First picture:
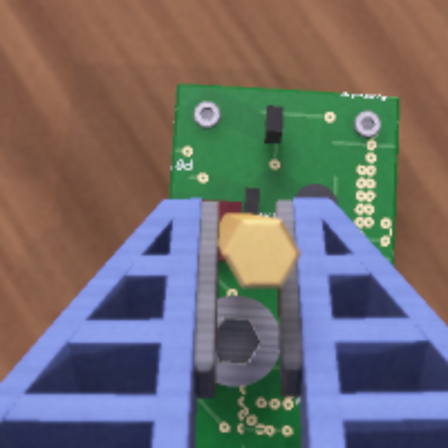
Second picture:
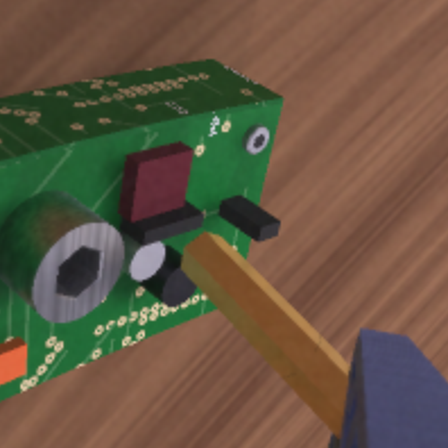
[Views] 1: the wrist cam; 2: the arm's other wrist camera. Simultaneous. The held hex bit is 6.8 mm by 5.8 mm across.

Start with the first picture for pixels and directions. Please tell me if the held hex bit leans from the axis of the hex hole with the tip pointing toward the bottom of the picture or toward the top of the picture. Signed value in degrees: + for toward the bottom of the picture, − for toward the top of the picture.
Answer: -8

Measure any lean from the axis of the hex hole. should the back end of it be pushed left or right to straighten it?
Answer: left

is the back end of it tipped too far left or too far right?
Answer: right

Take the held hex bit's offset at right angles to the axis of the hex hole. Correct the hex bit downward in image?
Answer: Yes

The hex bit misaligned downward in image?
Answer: No
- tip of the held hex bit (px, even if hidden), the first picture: (236, 233)
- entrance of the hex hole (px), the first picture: (235, 341)
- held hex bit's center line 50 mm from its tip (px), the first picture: (255, 248)
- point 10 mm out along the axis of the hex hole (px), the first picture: (234, 341)
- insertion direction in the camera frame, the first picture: [-0.02, 0.05, 1.00]
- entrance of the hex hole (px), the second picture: (79, 273)
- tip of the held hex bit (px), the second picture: (199, 250)
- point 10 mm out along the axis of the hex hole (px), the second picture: (129, 314)
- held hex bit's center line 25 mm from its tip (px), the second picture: (316, 372)
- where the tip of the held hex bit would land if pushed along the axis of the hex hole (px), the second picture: (178, 235)
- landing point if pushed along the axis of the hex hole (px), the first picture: (236, 236)

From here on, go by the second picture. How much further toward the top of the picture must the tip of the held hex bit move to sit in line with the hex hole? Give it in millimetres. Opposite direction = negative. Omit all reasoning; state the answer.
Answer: -11

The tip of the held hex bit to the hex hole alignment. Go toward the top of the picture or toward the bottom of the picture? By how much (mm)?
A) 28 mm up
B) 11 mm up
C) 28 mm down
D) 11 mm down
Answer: D
